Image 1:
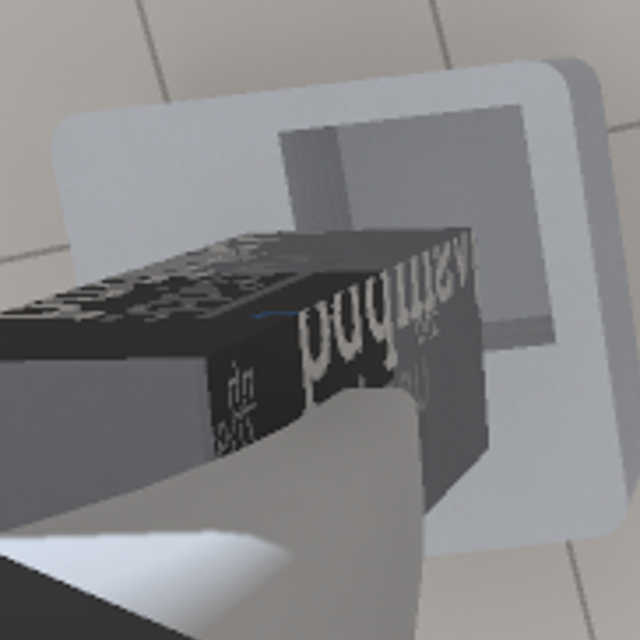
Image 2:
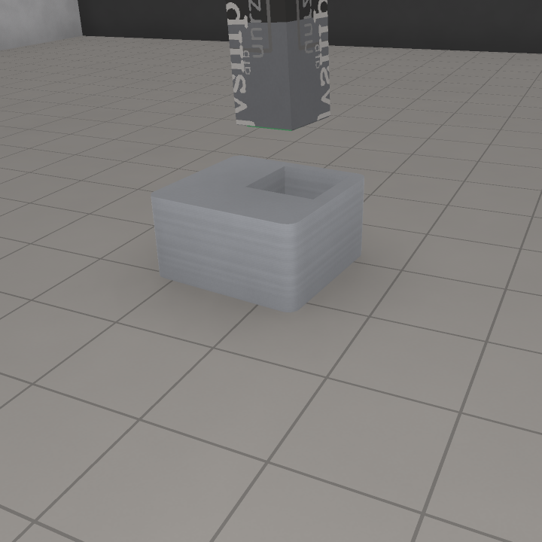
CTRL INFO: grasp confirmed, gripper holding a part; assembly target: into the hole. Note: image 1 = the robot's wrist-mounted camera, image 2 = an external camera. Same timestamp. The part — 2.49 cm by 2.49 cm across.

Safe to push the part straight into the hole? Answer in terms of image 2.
Not yet. Tilt the part's tail end 2 deg right, pivoting on its tip. Roll it 5 deg counterclockwise, as seen from its tail end. Move the part 5.2 mm right and 6.7 mm to the far side. Then push it straight in.
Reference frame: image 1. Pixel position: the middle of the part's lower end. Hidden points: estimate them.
(372, 340)
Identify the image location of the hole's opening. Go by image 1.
(419, 239)
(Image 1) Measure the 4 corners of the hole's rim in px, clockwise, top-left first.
(277, 132), (521, 103), (556, 343), (320, 370)
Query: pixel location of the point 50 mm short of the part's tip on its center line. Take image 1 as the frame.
(202, 443)
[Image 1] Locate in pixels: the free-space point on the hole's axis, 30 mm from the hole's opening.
(359, 270)
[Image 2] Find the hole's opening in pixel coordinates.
(297, 181)
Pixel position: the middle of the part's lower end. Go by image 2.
(283, 121)
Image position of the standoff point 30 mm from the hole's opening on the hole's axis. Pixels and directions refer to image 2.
(297, 105)
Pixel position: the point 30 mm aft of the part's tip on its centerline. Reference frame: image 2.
(278, 35)
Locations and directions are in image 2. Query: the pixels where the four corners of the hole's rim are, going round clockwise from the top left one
(245, 186), (284, 166), (349, 176), (313, 199)
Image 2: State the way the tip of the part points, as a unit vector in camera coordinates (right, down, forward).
[0.07, 0.91, 0.42]
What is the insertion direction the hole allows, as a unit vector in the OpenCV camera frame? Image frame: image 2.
[0.02, 0.90, 0.44]
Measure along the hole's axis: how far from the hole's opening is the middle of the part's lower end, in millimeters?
25.7 mm
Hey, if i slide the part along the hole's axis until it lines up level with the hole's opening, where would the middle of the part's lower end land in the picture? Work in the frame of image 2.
(284, 187)
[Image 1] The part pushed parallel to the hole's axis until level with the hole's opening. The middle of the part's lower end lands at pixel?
(421, 306)
